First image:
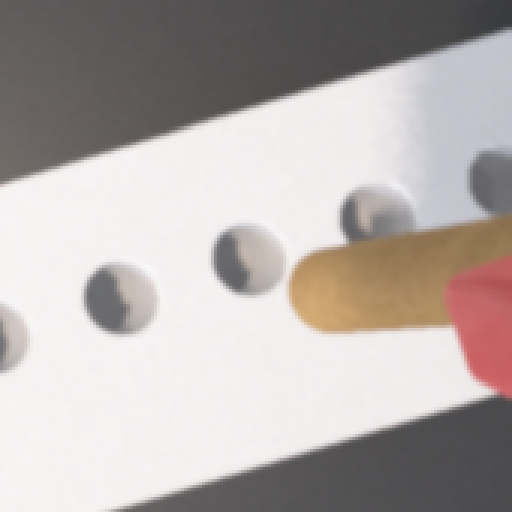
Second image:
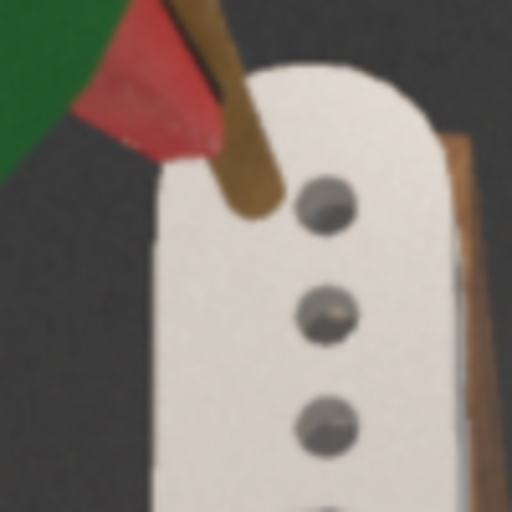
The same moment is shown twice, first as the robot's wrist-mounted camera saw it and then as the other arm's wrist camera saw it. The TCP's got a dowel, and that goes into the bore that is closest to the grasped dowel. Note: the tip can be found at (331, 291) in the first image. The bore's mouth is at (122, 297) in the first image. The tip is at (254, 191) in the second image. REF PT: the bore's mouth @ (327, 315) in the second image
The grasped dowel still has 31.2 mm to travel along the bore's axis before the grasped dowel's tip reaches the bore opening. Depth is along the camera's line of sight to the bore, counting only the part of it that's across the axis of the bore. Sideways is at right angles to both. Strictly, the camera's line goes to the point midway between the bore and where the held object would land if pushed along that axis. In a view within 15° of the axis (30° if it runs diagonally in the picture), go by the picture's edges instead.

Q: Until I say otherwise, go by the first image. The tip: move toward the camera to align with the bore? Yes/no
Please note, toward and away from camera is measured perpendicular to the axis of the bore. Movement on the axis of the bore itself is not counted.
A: yes

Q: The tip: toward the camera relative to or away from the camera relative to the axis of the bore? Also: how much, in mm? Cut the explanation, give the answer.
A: 0.9 mm away

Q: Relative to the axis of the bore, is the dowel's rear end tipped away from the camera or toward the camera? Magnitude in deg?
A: 0 degrees
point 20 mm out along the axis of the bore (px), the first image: (228, 276)
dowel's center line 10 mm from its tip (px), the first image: (427, 279)
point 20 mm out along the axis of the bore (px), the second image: (298, 234)
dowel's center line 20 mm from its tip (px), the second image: (210, 84)
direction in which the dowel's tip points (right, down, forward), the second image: [0.05, 0.24, 0.97]
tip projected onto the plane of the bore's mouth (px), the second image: (304, 323)
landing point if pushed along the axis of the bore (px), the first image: (138, 320)
